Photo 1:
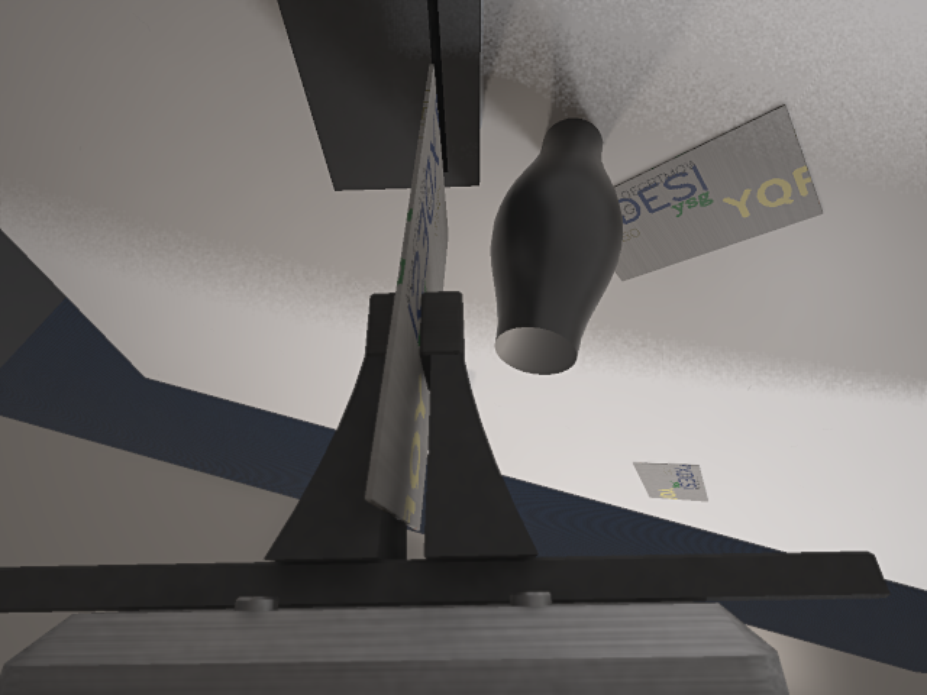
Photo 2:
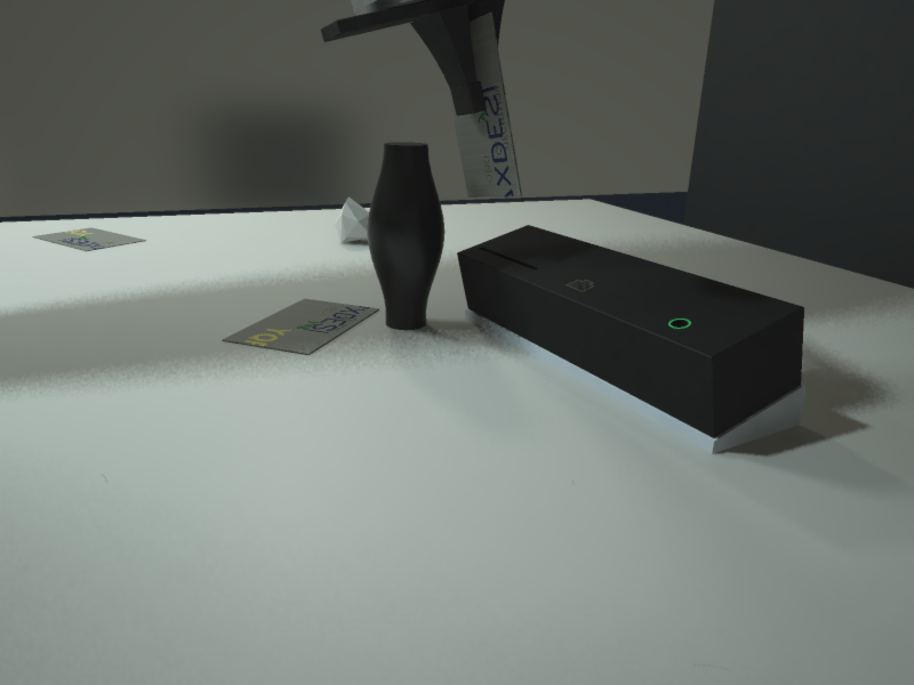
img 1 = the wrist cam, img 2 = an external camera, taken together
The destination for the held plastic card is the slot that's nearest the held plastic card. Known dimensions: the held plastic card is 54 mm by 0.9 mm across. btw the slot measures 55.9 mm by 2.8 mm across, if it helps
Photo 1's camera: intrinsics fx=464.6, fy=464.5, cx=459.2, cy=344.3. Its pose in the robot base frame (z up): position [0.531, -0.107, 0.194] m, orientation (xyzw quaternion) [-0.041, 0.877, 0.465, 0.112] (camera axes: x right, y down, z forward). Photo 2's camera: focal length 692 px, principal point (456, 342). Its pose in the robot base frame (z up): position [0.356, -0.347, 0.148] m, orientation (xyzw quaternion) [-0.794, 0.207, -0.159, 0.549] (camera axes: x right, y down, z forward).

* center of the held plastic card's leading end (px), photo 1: (441, 166)
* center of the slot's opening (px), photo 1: (438, 90)
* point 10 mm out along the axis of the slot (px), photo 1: (438, 108)
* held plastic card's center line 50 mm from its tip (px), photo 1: (421, 339)
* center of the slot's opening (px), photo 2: (506, 257)
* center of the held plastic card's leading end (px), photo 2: (493, 196)
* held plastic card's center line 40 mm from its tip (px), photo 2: (479, 119)
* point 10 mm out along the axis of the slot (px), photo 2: (503, 241)
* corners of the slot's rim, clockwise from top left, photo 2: (478, 248), (482, 246), (538, 268), (534, 270)
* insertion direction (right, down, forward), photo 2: [0.19, 0.87, 0.45]
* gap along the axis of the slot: 35 mm
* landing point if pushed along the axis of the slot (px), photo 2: (503, 258)
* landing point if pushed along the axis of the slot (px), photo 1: (442, 94)
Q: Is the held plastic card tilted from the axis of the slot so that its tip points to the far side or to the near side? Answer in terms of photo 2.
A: near side
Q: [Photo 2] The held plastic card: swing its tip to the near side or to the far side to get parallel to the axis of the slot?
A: far side
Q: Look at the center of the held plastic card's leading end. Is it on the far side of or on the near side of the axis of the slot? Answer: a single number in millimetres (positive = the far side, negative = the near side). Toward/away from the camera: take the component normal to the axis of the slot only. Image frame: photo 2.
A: 1
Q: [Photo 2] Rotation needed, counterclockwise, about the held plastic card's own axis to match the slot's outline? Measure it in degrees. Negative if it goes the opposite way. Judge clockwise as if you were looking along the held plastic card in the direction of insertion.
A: 0
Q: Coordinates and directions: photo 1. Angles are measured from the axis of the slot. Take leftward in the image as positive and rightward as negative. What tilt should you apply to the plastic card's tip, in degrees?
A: 4°
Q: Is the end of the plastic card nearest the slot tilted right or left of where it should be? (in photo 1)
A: right
